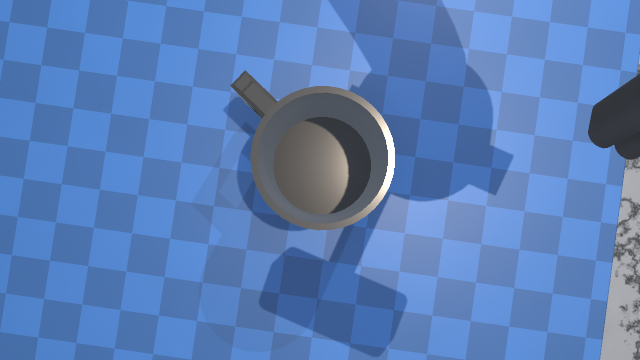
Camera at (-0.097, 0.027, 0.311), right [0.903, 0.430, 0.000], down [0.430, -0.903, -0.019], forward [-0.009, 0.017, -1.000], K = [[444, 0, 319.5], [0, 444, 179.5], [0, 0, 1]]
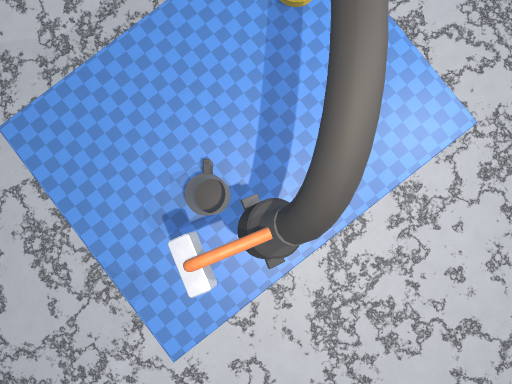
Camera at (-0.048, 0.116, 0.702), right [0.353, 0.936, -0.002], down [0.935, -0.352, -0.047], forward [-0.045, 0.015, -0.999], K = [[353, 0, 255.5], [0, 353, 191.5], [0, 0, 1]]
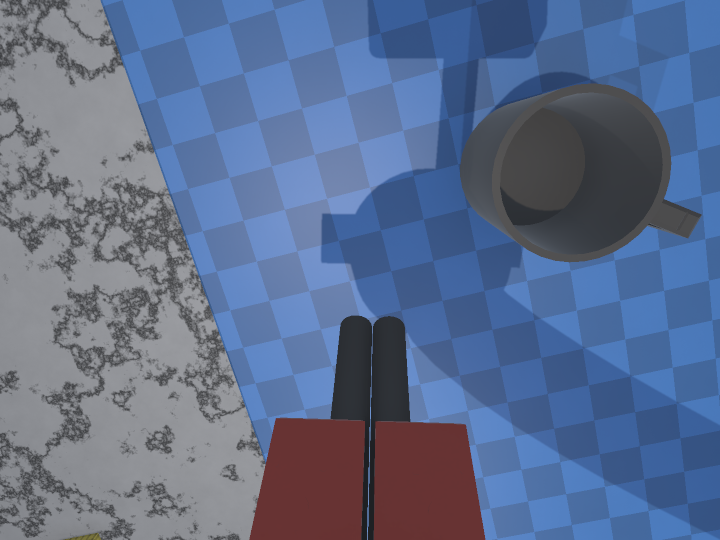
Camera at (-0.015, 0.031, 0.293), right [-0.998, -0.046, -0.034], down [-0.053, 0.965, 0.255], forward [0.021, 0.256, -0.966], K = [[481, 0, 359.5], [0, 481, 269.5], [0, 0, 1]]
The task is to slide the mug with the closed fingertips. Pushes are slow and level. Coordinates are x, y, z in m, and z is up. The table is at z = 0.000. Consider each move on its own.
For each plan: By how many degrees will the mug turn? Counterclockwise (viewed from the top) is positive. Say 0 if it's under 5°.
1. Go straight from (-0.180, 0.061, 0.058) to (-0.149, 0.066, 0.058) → -10
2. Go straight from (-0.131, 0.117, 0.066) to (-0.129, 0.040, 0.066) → 31
